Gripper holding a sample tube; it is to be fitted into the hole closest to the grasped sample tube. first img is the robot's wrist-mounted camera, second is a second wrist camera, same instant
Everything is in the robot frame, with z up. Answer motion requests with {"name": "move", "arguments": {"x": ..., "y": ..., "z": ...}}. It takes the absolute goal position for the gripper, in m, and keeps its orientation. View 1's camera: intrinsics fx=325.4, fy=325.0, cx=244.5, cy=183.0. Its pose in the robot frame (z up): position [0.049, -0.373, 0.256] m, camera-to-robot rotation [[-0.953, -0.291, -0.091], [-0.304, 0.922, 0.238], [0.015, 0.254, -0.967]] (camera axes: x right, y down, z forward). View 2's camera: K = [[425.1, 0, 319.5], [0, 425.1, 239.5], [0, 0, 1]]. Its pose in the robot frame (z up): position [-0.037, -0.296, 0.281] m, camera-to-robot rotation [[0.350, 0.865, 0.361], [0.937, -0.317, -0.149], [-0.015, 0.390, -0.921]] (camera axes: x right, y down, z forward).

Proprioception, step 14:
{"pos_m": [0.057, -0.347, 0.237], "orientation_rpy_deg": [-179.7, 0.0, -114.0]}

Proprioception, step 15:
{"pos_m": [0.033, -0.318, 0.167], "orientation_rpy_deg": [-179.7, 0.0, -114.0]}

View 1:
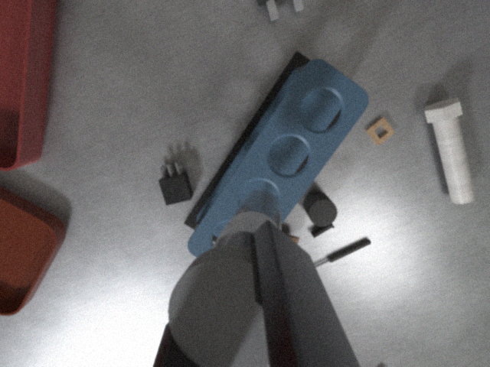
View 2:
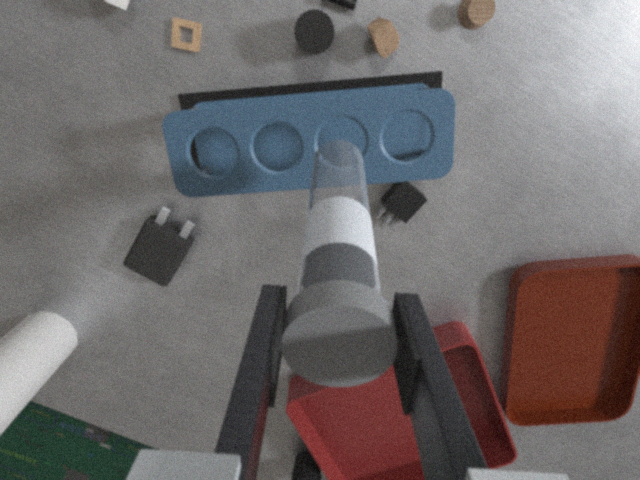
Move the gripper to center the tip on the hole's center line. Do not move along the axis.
{"name": "move", "arguments": {"x": 0.030, "y": -0.314, "z": 0.167}}

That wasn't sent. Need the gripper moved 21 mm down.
{"name": "move", "arguments": {"x": 0.033, "y": -0.318, "z": 0.146}}

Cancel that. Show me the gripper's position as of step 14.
[0.057, -0.347, 0.237]

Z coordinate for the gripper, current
0.167
